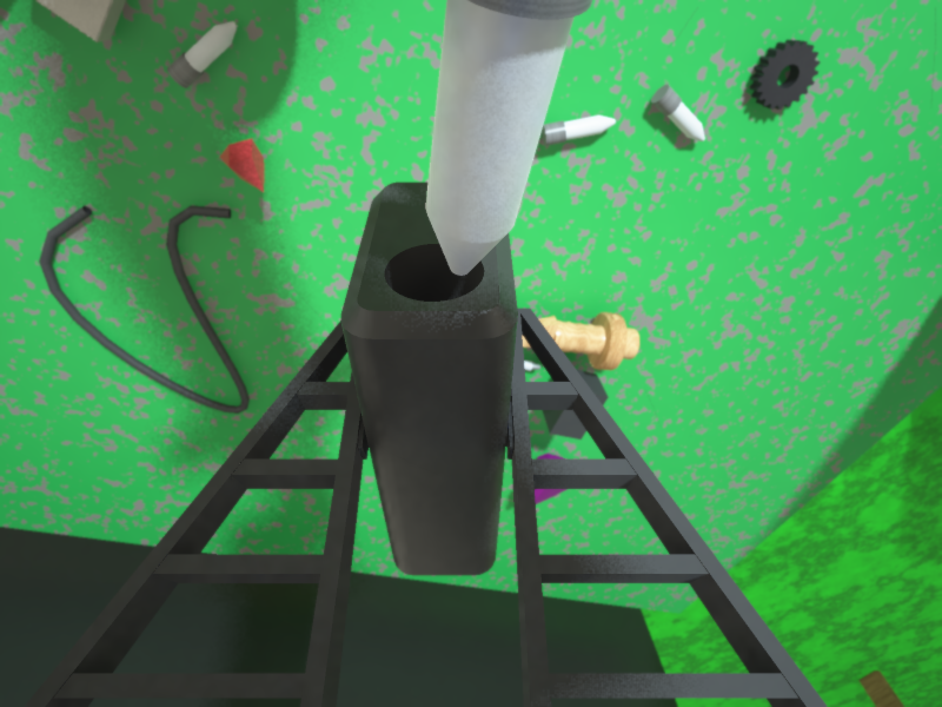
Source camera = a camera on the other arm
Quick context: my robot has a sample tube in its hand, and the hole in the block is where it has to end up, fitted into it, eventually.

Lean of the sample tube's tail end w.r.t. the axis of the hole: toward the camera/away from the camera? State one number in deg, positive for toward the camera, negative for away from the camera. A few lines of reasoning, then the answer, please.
If it were straight, the sample tube would be seen about 55° from end-on
It's seen about 45° from end-on
Its tail end leans 55 - 45 = 10° toward the camera, so its tip points away from the camera
Final answer: 10
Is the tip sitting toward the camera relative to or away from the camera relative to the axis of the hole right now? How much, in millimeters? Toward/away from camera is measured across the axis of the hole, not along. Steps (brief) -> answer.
Tip at [460, 268], hole at [434, 270]
Gap along the axis ≈ 1.3 mm
Pushed straight in, it lands at [460, 277]
Its miss has a component of 7.8 px toward the camera
Scale that way ≈ 5.11 px/mm
Offset = 7.8 / 5.11 = 1.5 mm
Final answer: 1.5 mm toward
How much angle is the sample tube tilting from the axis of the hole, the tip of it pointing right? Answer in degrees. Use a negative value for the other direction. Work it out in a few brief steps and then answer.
Tip at [460, 268]
20 mm back along its center line: [494, 92]
If it were straight, that would be at [458, 71]
The difference has a component of 33.4 px right
At about 12.11 px/mm, that's 33.4 / 12.11 = 2.8 mm
Its tail end leans asin(2.8 / 20) = 8° that way, so its tip points left
Final answer: -8
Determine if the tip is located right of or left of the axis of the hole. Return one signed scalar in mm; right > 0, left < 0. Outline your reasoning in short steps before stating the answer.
Tip at [460, 268], hole at [434, 270]
Gap along the axis ≈ 1.3 mm
Pushed straight in, it lands at [460, 277]
Its miss has a component of 25.3 px right
Scale that way ≈ 8.74 px/mm
Offset = 25.3 / 8.74 = 2.9 mm
Final answer: 2.9
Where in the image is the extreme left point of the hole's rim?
[384, 271]
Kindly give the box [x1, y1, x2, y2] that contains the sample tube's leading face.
[450, 260, 469, 275]
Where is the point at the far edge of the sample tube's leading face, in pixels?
[459, 260]
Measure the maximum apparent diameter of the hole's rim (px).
100
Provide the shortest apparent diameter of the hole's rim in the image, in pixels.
58
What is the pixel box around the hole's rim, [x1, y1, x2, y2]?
[384, 243, 484, 301]
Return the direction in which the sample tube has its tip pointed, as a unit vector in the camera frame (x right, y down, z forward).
[-0.15, 0.57, 0.81]
